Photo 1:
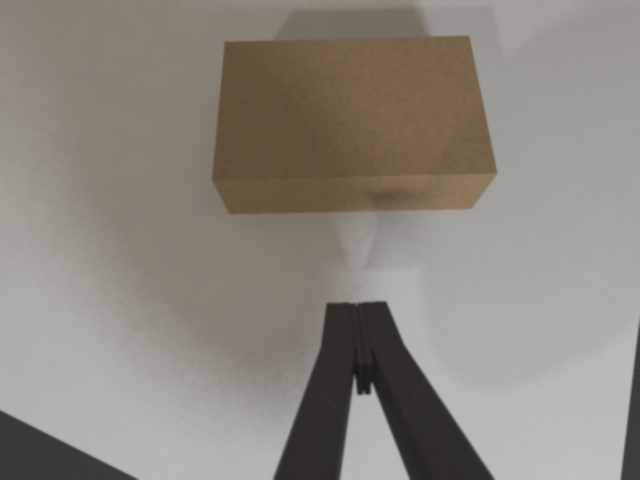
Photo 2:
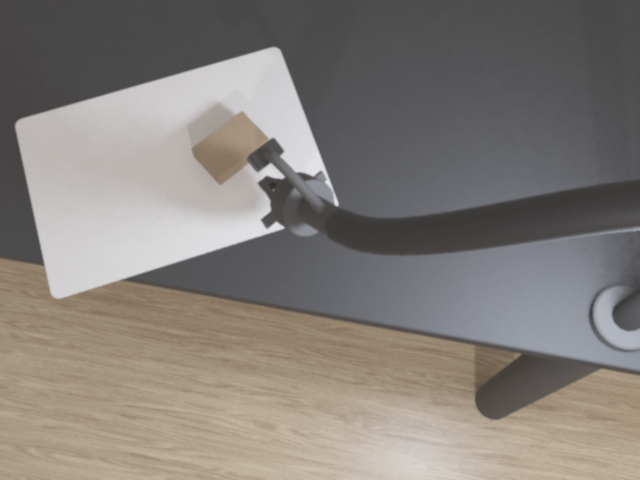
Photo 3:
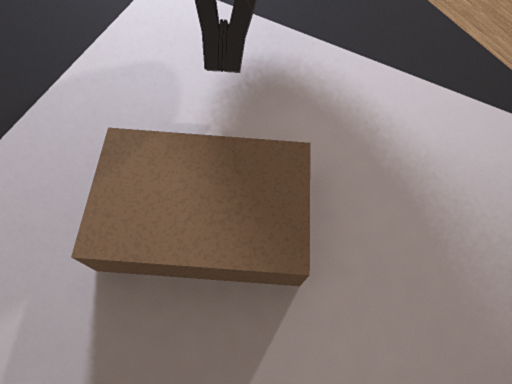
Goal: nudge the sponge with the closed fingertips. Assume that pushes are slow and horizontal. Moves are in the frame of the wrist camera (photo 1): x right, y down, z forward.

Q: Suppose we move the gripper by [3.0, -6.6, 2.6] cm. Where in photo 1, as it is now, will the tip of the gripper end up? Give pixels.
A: [429, 127]

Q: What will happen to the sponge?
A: It slides, and turns counterclockwise by about 25° (seen from above).

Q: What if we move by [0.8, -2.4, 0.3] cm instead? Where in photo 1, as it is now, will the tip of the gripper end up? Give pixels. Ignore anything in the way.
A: [380, 238]
